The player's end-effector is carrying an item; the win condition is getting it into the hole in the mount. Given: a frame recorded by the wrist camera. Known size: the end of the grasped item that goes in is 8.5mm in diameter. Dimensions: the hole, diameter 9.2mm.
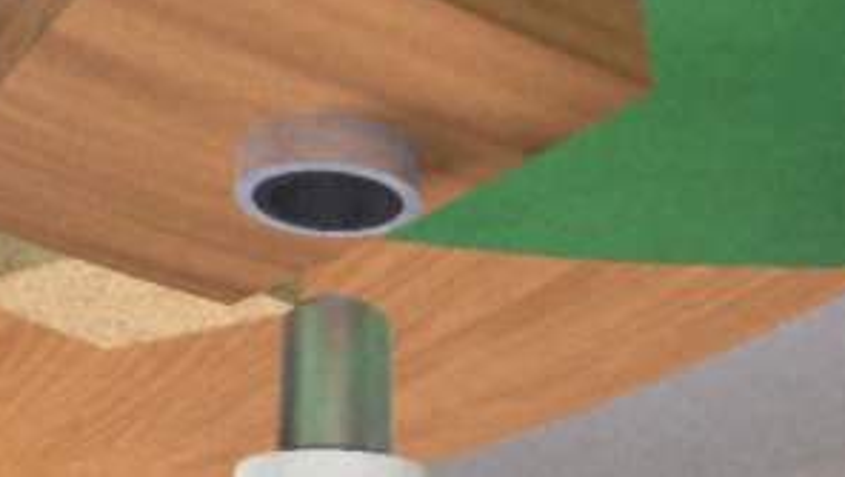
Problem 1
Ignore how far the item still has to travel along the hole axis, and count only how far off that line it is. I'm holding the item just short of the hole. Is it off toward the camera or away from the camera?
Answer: It's off away from the camera.
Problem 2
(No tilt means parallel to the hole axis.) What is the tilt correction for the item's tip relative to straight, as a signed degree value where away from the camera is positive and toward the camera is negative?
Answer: -6°
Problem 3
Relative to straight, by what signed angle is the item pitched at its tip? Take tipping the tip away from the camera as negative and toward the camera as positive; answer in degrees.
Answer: -6°
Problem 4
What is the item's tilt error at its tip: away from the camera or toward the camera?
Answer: The tip is off by 6° away from the camera.
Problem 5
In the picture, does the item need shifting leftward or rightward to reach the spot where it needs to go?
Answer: It needs shifting leftward.
